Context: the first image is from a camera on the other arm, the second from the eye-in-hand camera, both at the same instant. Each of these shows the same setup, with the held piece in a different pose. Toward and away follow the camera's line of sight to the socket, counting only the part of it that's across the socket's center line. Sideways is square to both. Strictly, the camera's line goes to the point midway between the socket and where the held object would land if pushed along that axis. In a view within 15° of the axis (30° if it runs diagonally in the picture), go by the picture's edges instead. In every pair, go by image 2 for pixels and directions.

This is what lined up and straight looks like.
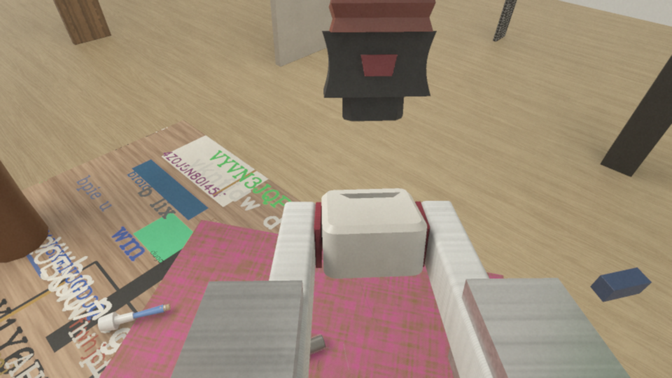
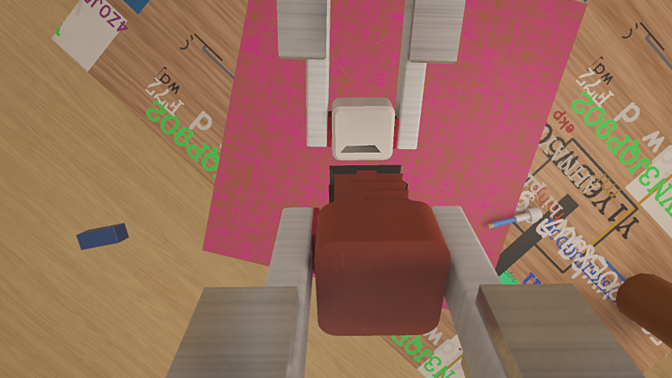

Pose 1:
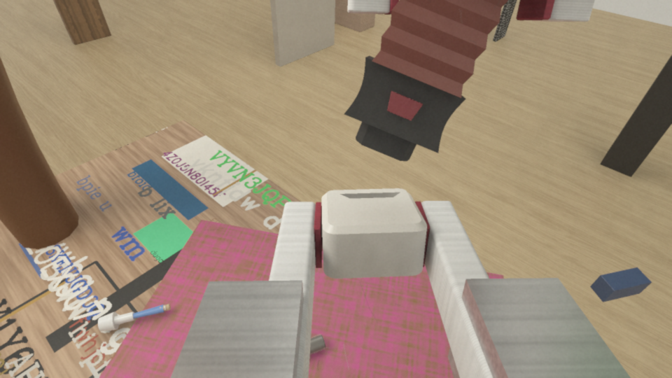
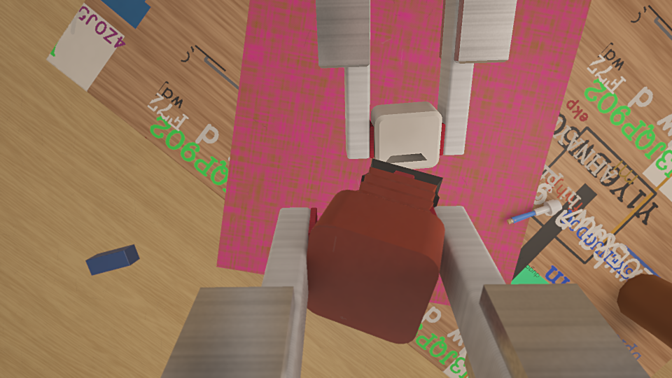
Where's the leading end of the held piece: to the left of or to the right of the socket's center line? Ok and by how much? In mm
Left, 2.9 mm
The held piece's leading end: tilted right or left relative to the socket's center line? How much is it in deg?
Right, 18°
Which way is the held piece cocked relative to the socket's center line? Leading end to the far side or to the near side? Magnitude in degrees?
Far side, 10°
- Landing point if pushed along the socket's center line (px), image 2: [399, 160]
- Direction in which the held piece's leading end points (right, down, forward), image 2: [0.31, -0.47, 0.83]

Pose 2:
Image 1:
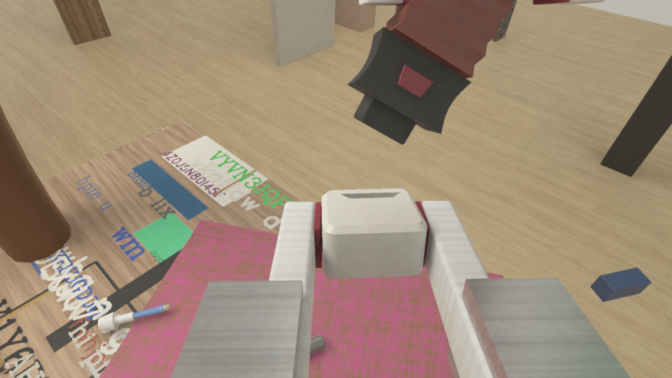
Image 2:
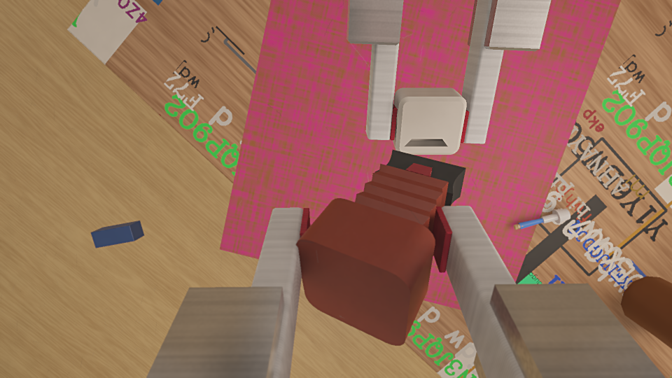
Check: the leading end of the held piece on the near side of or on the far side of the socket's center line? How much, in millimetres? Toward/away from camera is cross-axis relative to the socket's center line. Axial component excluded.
Near side, 1.1 mm
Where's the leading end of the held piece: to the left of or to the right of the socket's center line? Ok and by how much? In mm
Left, 1.6 mm
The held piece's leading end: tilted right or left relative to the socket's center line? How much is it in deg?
Right, 31°
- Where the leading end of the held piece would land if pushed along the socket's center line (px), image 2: [422, 142]
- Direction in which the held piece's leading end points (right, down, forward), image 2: [0.49, -0.58, 0.65]
